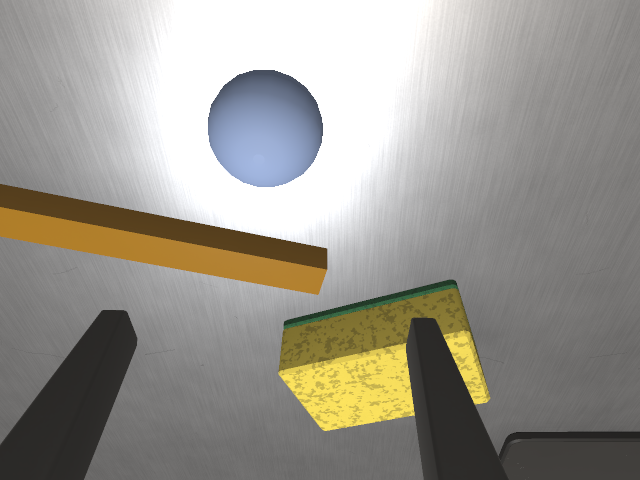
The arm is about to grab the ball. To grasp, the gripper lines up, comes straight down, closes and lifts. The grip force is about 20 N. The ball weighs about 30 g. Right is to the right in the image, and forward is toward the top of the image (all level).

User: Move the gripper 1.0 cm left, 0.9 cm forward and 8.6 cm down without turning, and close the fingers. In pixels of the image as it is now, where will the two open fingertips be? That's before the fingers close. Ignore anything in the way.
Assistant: (172, 142) and (360, 146)

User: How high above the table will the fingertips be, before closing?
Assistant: 2.6 cm

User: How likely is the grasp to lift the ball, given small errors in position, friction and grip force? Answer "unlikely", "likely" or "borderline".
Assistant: likely
